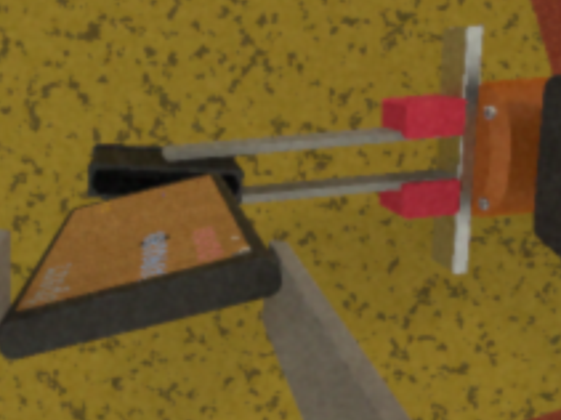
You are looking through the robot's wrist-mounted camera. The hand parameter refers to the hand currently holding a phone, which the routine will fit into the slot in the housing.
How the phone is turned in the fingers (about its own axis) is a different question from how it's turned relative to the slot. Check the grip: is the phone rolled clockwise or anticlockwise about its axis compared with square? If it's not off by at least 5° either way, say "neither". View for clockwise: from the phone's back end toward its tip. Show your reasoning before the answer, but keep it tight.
Across its tip, its midline runs from (69, 220) to (222, 181)
Square in the fingers, that would run from (66, 197) to (224, 204)
So it's rolled about 17° anticlockwise
Answer: Anticlockwise
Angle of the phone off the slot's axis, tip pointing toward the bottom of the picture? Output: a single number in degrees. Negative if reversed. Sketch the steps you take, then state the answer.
Tip at (145, 200)
50 mm back along its center line: (142, 236)
If it were straight, that would be at (144, 244)
The difference has a component of 7.7 px toward the top of the picture
At about 3.92 px/mm, that's 7.7 / 3.92 = 2.0 mm
Its back end leans asin(2.0 / 50) = 2° that way, so its tip points toward the bottom of the picture
Answer: +2
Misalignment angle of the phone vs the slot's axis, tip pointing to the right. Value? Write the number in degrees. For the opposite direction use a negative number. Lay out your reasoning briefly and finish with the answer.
Tip at (145, 200)
50 mm back along its center line: (142, 236)
If it were straight, that would be at (144, 244)
The difference has a component of 1.9 px to the left
At about 4.07 px/mm, that's 1.9 / 4.07 = 0.5 mm
Its back end leans asin(0.5 / 50) = 1° that way, so its tip points to the right
Answer: +1
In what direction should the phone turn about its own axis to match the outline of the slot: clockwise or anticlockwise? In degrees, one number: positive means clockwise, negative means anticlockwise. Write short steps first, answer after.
Across its tip, its midline runs from (69, 220) to (222, 181)
Matched to the slot, that would run from (66, 197) to (224, 204)
So it's rolled about 17° anticlockwise
Answer: +17
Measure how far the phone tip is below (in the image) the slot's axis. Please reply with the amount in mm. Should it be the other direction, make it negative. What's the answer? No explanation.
-0.5
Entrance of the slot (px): (165, 184)
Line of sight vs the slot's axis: 11°
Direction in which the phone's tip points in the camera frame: [0.00, -0.24, 0.97]
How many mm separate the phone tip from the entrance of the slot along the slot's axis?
Hard to tell from nearly end-on: about 11 to 37 mm. A look from the side would help.
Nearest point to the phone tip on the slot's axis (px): (167, 202)
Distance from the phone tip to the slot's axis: 7.1 mm
